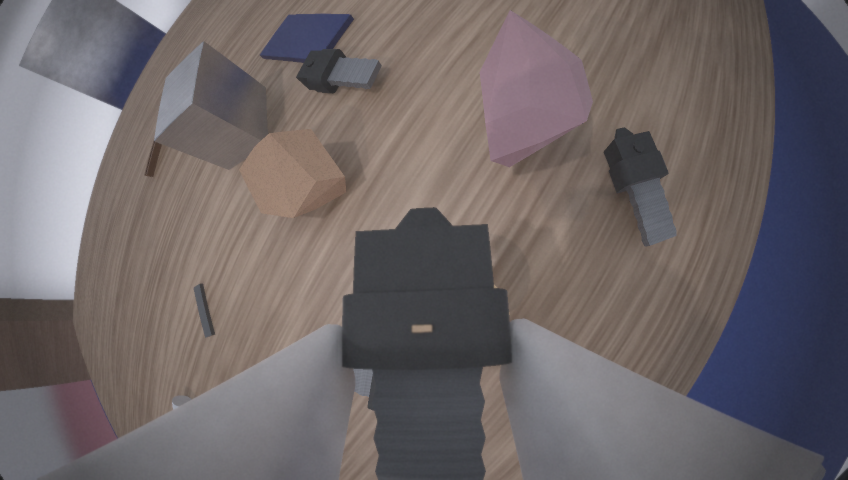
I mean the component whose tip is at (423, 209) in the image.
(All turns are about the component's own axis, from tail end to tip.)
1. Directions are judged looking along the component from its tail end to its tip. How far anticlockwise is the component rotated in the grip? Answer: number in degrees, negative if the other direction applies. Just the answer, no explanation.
4

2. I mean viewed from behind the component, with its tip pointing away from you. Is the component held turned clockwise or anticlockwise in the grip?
Anticlockwise
